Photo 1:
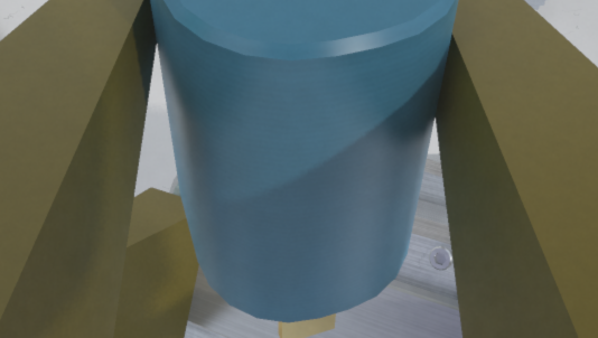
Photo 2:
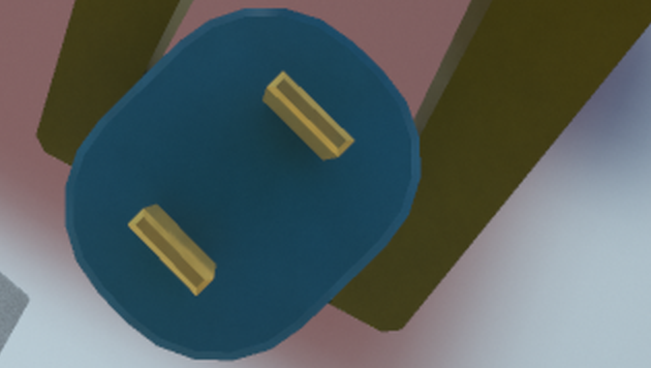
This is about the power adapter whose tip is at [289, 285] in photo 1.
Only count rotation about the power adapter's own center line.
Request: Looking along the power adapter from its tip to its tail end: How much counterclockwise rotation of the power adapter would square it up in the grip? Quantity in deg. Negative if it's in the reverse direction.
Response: 18
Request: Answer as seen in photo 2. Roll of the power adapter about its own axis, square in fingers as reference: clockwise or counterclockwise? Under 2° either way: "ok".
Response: Clockwise
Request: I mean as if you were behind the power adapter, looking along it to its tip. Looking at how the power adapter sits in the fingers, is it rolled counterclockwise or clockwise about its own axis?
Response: Counterclockwise
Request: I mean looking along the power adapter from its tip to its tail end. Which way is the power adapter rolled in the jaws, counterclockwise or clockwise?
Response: Clockwise
